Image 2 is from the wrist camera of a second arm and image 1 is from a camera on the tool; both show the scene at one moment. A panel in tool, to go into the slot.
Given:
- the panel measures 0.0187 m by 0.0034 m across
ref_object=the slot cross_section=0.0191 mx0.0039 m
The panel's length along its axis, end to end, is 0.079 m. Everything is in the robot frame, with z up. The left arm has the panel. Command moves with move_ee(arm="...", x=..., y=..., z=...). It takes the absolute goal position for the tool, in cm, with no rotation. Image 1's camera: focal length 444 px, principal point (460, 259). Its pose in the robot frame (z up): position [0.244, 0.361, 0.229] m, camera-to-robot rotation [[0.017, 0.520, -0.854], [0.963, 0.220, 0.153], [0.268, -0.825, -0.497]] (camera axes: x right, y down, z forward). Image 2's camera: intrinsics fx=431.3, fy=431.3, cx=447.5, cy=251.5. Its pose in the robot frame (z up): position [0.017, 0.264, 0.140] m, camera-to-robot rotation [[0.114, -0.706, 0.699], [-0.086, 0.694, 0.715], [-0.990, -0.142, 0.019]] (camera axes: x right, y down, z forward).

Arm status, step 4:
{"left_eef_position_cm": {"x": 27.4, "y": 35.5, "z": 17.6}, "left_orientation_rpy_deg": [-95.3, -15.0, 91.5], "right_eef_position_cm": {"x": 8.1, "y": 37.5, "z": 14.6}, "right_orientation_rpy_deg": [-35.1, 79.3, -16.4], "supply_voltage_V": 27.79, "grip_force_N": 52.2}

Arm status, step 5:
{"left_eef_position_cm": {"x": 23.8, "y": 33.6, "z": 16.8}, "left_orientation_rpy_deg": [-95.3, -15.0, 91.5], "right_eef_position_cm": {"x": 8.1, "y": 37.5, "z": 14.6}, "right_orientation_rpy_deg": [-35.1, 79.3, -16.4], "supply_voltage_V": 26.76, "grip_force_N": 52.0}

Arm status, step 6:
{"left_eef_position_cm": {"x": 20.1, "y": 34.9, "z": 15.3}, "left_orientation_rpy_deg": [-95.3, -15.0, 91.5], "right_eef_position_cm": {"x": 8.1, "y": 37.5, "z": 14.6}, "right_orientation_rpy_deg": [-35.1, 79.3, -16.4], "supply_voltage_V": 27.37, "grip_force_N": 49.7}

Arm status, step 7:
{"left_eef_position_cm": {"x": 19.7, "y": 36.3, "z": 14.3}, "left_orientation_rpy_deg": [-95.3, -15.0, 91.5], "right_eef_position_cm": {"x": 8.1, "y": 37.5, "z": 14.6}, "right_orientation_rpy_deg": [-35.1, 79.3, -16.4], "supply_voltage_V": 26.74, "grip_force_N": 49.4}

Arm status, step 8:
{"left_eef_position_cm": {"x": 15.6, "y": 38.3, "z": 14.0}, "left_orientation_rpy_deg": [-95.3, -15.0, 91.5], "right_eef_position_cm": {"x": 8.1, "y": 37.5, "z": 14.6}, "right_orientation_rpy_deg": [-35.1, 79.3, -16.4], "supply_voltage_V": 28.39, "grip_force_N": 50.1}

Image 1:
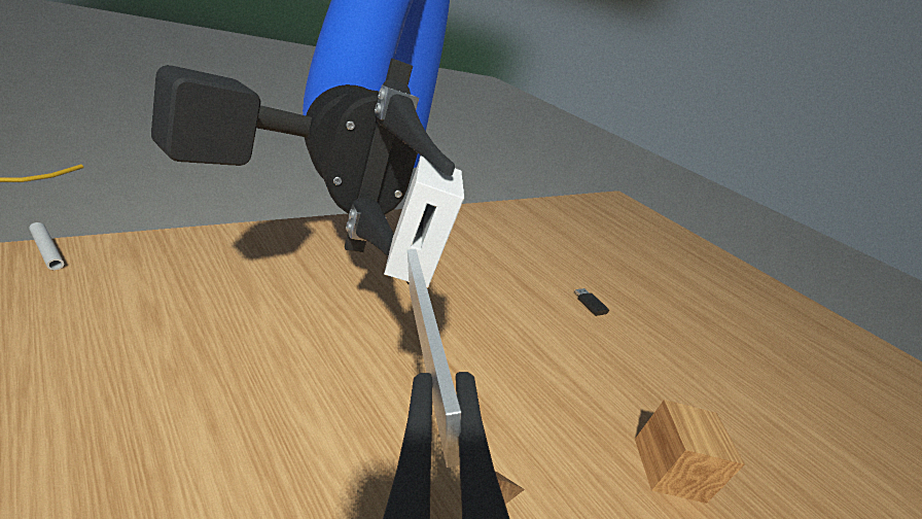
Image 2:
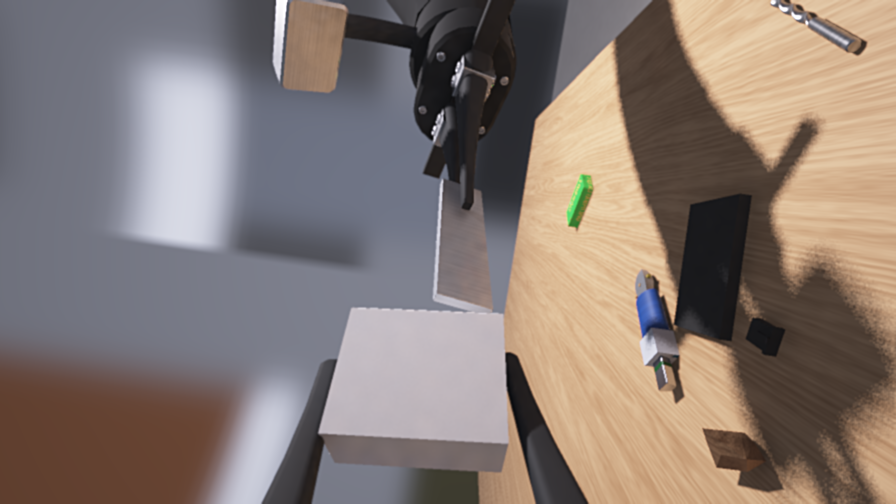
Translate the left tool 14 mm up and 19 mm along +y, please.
move_ee(arm="left", x=15.6, y=40.2, z=15.4)
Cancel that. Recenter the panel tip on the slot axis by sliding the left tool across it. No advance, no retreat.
move_ee(arm="left", x=15.5, y=38.4, z=15.5)
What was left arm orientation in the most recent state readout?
[-95.3, -15.0, 91.5]
